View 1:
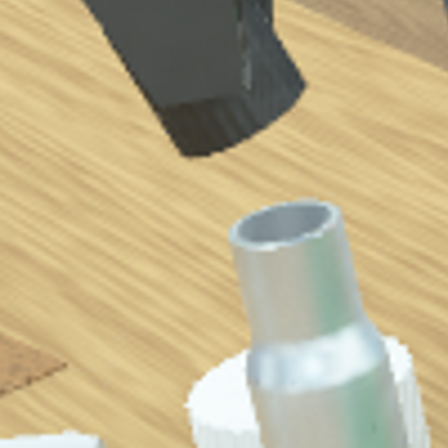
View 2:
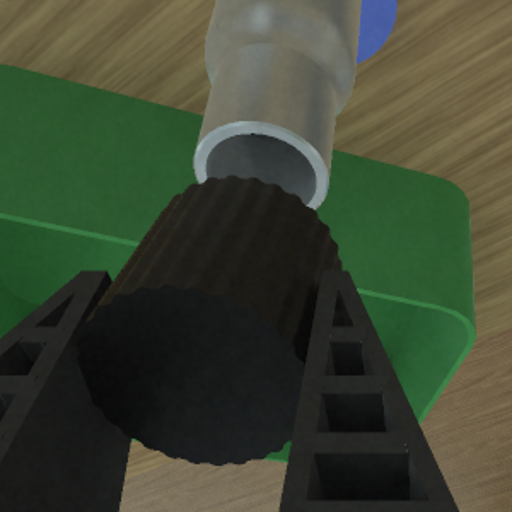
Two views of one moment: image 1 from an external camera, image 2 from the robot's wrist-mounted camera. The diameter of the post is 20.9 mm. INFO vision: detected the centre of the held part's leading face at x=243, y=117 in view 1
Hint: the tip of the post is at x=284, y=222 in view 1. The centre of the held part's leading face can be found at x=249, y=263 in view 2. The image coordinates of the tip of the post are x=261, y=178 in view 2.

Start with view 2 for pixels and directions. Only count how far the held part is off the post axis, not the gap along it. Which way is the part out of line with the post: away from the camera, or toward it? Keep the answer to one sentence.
It is out of line toward the camera.
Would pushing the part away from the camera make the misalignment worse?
No
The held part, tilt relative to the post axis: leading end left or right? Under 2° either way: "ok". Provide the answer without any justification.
right
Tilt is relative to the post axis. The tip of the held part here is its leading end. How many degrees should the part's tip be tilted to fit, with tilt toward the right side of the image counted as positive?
-8°
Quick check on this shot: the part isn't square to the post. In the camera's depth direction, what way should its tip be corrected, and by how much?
Toward the camera, 16°
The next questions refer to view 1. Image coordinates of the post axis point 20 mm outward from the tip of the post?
x=261, y=121
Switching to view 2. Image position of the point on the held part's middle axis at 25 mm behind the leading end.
x=198, y=378
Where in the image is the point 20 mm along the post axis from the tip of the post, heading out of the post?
x=245, y=275
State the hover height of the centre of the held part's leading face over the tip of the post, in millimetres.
20.8 mm
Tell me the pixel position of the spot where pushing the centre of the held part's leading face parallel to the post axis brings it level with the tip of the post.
x=266, y=161
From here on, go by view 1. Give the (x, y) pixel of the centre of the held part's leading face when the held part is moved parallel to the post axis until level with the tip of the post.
x=267, y=221
